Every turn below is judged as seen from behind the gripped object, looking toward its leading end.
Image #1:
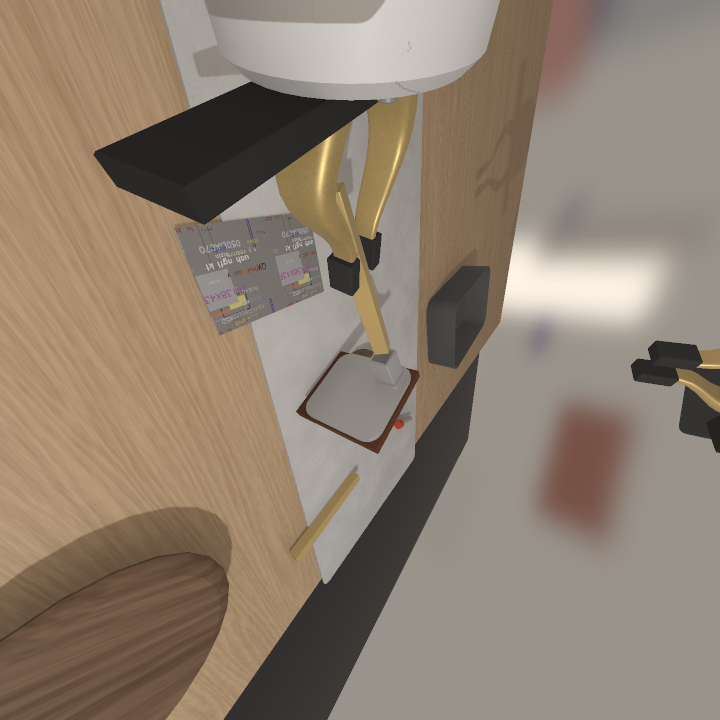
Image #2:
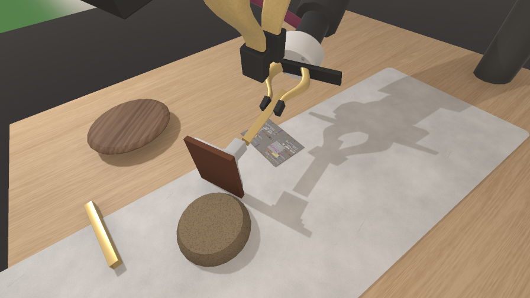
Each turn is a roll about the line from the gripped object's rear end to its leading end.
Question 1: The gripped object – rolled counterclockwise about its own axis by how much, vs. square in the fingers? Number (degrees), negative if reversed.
24
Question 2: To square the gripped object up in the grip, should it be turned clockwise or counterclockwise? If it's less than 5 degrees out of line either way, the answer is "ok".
clockwise
